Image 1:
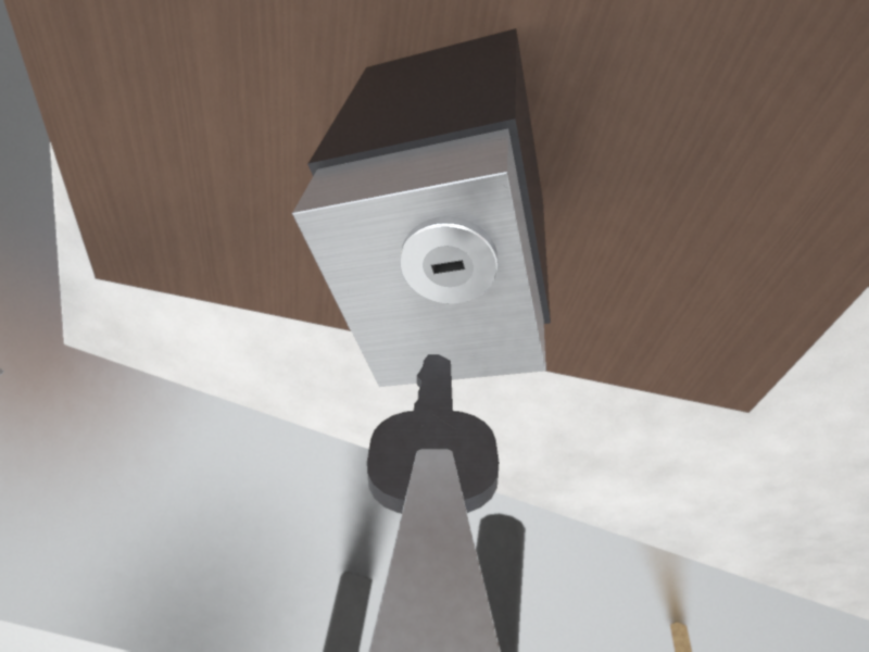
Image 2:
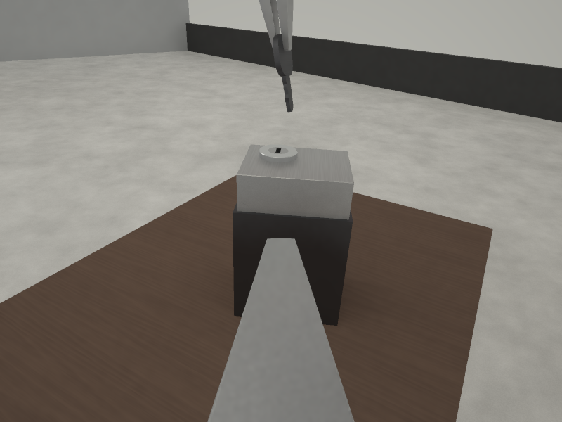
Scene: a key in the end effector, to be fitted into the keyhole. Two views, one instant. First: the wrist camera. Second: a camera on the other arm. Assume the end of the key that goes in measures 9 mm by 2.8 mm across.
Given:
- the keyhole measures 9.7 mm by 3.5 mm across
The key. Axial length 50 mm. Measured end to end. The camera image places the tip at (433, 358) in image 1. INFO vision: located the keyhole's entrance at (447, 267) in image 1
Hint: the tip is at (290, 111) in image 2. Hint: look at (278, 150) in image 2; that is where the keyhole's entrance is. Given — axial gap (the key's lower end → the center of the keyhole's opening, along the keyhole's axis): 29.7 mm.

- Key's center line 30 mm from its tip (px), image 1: (433, 435)
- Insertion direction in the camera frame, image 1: [0.11, -0.68, 0.73]
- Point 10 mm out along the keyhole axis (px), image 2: (278, 137)
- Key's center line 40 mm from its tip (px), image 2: (282, 50)
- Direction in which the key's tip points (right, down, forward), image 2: [0.13, 0.95, 0.30]
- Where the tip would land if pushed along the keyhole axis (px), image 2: (287, 152)
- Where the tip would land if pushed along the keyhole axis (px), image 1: (444, 287)
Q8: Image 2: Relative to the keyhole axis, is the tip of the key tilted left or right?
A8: Right
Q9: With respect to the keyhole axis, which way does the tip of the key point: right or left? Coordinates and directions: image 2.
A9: Right
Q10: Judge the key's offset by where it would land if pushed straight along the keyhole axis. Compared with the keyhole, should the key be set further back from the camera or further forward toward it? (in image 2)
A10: Further back
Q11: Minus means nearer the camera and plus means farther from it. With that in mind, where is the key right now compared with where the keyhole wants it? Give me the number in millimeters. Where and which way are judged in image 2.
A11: -3.3 mm
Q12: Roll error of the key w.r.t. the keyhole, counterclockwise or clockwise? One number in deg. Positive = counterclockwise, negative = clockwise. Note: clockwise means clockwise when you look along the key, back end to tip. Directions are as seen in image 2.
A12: -15
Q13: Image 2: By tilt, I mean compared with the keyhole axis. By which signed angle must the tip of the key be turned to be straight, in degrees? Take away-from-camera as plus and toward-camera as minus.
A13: +10°
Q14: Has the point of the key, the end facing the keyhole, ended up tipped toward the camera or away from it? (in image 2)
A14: Toward the camera
